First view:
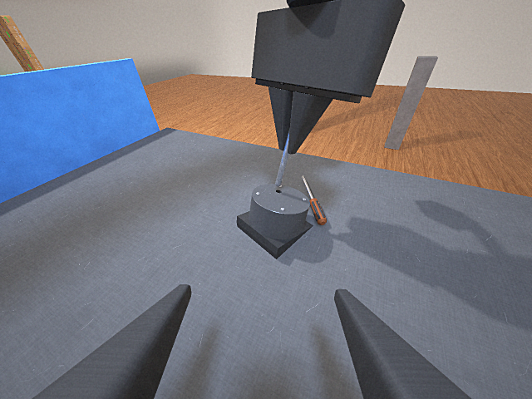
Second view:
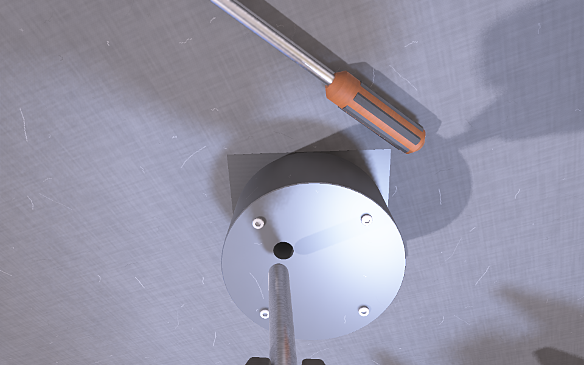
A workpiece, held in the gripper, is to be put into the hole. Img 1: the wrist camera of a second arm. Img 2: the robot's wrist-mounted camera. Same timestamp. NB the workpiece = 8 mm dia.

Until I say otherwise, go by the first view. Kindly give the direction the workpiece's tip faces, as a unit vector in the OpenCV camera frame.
[-0.20, 0.82, 0.53]
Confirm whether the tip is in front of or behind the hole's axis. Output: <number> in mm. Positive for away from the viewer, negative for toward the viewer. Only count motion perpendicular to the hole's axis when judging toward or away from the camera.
-1.1
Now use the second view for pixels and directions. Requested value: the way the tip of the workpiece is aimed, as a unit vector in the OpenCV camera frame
[-0.06, -0.37, 0.93]
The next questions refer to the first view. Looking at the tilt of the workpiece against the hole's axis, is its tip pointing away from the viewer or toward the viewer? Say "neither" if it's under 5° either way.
neither
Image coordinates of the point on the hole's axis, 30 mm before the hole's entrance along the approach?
(283, 171)
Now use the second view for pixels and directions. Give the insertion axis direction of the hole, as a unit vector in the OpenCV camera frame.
[0.01, -0.37, 0.93]
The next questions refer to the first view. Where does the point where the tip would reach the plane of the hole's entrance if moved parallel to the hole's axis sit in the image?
(276, 191)
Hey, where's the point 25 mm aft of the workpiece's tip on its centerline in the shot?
(281, 169)
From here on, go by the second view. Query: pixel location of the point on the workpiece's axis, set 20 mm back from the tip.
(279, 300)
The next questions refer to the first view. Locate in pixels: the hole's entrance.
(278, 191)
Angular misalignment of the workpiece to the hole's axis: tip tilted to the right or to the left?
left
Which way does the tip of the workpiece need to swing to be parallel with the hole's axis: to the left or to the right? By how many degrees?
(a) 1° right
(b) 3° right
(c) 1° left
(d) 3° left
b
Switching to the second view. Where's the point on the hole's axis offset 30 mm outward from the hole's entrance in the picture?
(280, 296)
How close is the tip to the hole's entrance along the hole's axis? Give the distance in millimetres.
8.3 mm
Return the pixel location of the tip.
(278, 268)
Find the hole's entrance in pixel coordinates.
(283, 250)
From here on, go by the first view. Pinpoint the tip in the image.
(277, 186)
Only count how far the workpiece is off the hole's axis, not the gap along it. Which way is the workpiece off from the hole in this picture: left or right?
left
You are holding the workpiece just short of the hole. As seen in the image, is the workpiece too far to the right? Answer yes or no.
No
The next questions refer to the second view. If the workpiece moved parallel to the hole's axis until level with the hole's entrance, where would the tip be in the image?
(279, 256)
